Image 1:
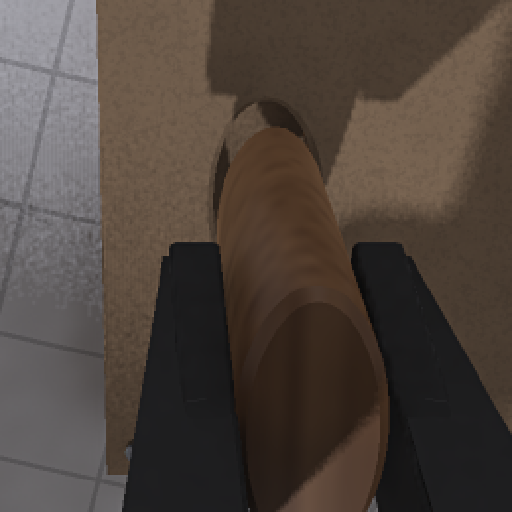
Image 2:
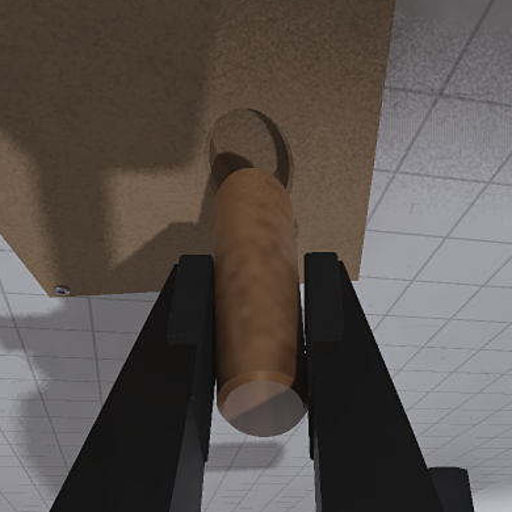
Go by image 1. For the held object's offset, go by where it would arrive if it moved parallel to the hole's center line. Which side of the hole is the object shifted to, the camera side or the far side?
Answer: The camera side, 2 mm.
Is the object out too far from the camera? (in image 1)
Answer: No
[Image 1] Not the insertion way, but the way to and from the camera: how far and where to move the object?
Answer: 2 mm farther from the camera
